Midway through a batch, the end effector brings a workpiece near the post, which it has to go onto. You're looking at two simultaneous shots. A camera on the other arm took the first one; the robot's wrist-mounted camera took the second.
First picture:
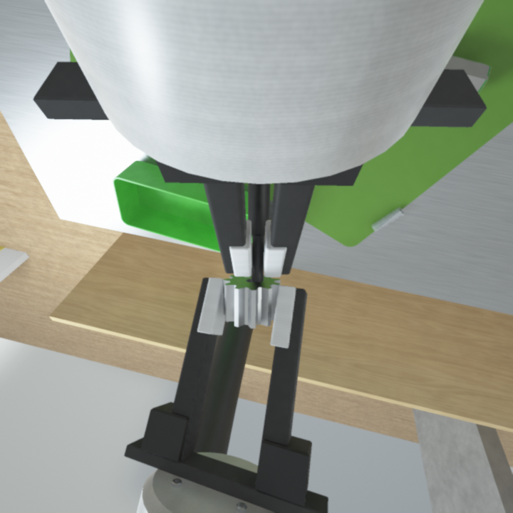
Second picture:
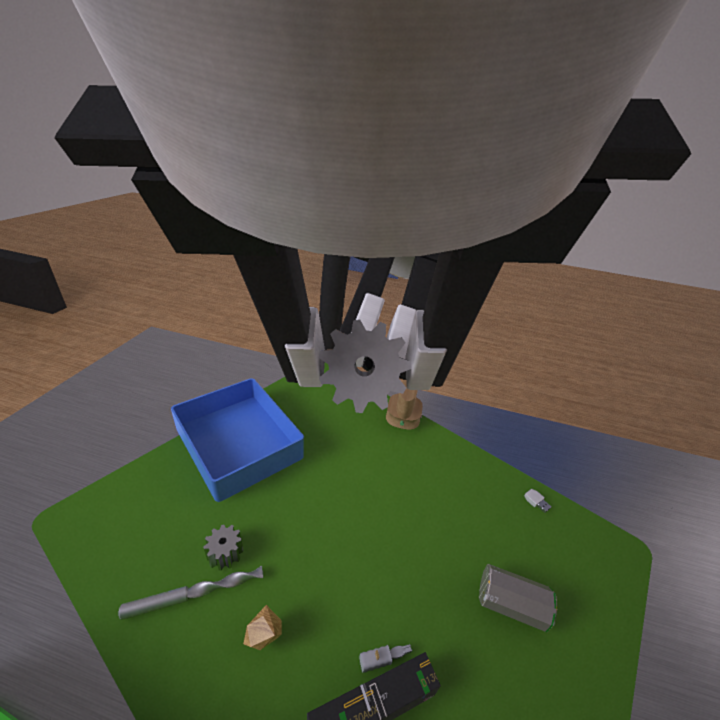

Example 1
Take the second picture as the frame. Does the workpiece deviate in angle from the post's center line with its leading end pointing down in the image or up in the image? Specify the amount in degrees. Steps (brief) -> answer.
Leading end at [364, 363]
20 mm back along its center line: [364, 365]
If it were straight, that would be at [364, 365]
The difference has a component of 0.0 px up in the image
At about 2.57 px/mm, that's 0.0 / 2.57 = 0.0 mm
Its tail end leans asin(0.0 / 20) = 0° that way
=> 0°

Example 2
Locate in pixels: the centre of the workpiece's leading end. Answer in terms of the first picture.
[252, 280]

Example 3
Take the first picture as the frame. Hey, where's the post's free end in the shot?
[257, 280]

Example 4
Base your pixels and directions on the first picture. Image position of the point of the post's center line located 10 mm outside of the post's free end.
[257, 296]

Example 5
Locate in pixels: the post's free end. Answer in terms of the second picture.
[372, 363]

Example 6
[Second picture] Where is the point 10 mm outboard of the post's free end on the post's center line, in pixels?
[373, 364]

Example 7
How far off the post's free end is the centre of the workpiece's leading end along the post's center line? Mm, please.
0.2 mm

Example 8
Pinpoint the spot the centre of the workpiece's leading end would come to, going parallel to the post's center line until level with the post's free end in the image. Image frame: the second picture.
[364, 362]

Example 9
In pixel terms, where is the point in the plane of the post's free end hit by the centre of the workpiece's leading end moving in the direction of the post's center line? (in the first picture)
[252, 280]
